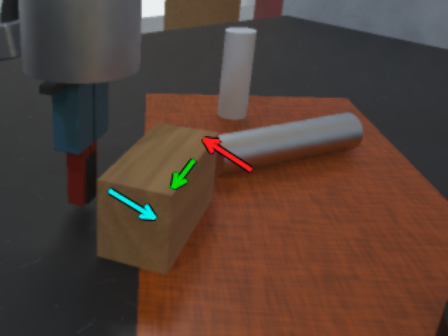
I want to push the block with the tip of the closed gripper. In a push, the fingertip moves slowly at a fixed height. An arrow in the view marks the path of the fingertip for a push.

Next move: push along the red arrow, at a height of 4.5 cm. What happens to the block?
It slides, and turns counterclockwise by about 15° (seen from above).
